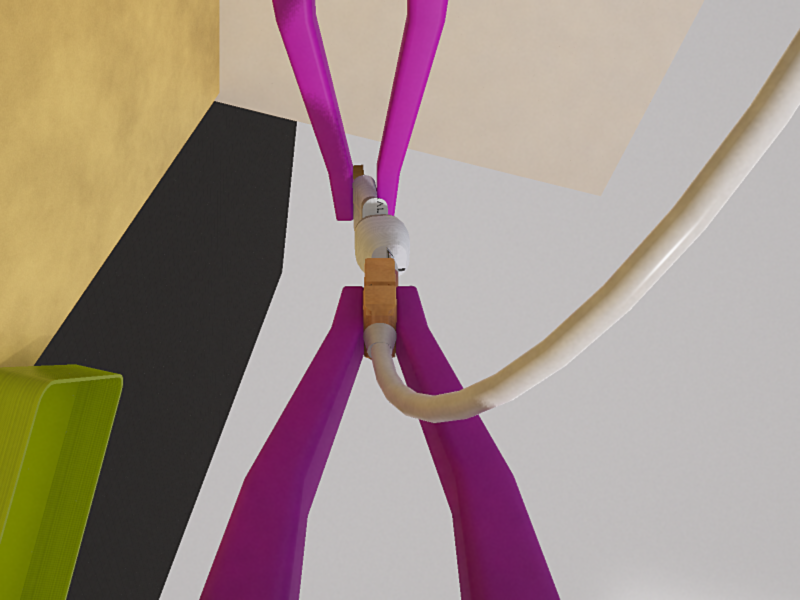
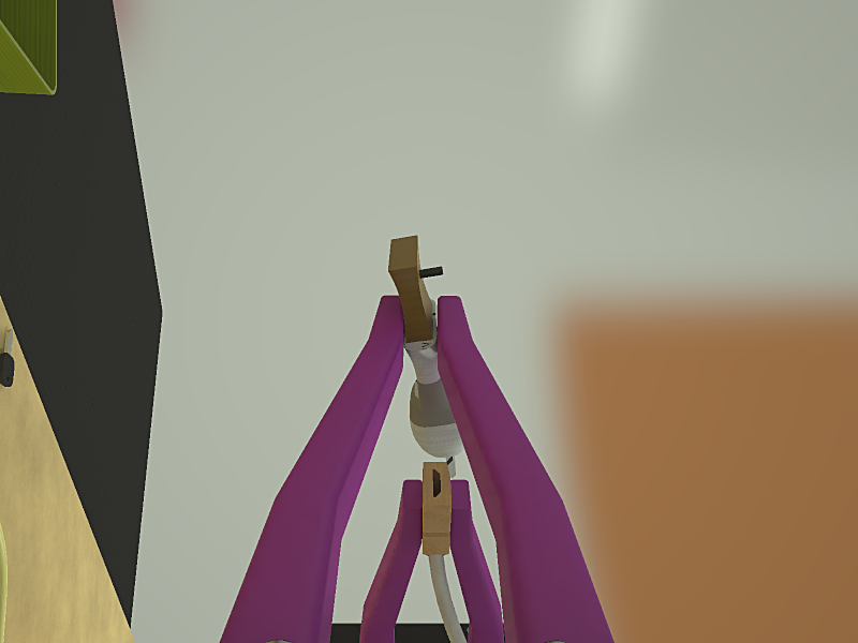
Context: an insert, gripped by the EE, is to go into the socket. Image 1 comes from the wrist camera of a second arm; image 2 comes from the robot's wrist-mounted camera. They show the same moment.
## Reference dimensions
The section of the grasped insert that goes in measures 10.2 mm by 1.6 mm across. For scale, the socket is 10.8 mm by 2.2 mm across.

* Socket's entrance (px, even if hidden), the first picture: [379, 284]
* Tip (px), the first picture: [396, 279]
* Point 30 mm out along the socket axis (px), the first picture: [379, 233]
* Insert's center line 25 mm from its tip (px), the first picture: [379, 240]
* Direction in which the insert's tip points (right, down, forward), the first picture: [0.22, 0.52, -0.82]
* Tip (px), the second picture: [453, 469]
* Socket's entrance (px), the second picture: [436, 482]
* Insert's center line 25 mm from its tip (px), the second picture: [438, 404]
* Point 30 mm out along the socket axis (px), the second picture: [439, 405]
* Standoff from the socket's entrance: 4.3 mm
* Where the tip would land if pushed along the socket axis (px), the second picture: [453, 479]
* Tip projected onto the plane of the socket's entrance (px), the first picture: [397, 288]
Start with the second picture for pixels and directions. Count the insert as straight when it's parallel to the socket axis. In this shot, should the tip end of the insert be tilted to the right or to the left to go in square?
It should be tilted to the left.
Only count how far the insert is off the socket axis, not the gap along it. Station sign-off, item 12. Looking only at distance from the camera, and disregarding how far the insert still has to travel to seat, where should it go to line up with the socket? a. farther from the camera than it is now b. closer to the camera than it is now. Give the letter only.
b
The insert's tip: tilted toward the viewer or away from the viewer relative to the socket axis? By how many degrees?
Toward, 1°
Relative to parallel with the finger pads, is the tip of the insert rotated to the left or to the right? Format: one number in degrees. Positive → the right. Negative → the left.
11
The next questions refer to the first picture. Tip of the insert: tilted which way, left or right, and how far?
11° to the right
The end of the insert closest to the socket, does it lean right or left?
It leans right.
